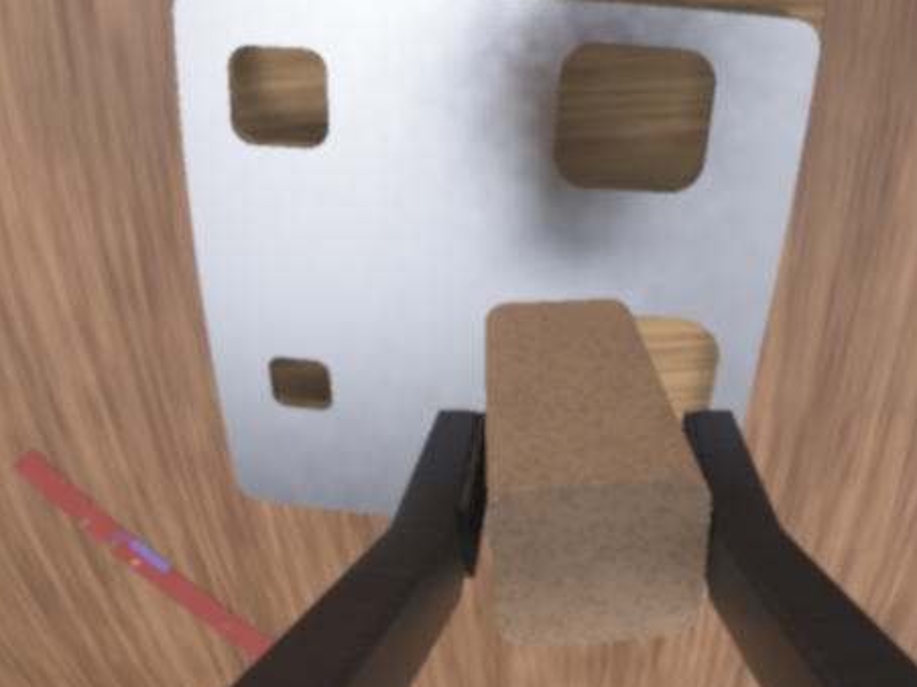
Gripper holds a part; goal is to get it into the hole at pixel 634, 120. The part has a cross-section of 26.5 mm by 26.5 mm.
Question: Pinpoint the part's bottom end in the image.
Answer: x=559, y=367
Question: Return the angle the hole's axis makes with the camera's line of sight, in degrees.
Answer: 21
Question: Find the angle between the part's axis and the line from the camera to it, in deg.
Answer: 27
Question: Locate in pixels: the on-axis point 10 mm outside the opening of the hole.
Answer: x=638, y=137
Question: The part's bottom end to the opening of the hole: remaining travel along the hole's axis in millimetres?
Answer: 46.7 mm
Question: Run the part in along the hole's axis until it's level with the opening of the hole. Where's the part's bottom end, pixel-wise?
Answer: x=557, y=245
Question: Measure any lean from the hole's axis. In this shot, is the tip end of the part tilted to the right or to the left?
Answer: It's tilted to the left.
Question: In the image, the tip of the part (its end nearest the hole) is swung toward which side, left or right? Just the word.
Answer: left
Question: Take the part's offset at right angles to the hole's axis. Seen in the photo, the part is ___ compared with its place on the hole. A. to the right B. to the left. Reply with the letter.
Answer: B
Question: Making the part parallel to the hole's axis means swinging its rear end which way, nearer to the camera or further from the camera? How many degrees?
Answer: 10° further
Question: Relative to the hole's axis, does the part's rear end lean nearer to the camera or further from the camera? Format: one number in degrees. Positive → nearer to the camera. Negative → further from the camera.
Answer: 10
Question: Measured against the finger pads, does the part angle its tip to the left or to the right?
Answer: left
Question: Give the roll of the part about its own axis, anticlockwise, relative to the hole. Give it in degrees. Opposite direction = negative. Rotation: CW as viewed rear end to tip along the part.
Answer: 4
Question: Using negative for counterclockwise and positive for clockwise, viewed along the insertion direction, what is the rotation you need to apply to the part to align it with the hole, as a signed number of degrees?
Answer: +4°
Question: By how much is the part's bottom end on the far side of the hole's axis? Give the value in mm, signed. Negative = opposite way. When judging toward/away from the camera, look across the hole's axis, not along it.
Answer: 28.4
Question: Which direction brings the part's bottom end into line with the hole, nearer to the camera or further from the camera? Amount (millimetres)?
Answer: 28.4 mm nearer
